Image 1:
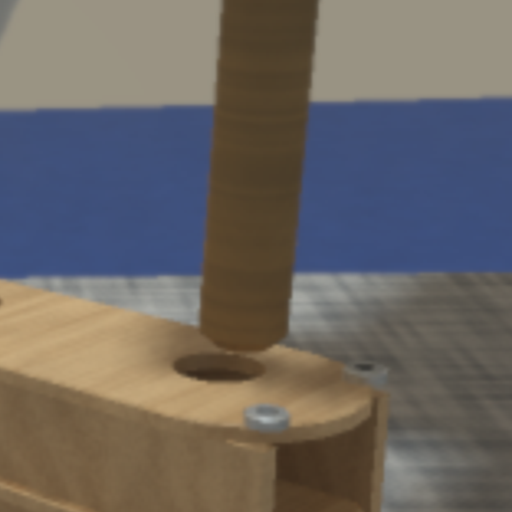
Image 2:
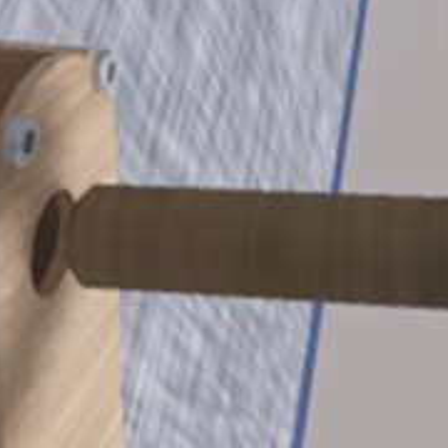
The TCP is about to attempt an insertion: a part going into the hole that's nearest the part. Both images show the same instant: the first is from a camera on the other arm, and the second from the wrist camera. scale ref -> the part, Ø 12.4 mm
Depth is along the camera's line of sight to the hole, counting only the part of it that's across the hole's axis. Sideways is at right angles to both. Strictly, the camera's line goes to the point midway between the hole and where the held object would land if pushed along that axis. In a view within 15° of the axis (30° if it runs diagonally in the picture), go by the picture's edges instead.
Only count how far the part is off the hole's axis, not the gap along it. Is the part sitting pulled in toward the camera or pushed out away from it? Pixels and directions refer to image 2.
Pulled in toward the camera, 2.7 mm.
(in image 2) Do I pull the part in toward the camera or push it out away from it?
Push it out away from the camera, 2.7 mm.
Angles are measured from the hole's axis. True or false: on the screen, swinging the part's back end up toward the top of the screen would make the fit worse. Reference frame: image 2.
True
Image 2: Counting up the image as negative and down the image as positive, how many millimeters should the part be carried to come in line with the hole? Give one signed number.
+1.3 mm
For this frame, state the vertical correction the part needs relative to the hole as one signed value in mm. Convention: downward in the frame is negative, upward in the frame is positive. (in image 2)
-1.3 mm
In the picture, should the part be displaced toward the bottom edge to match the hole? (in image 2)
Yes
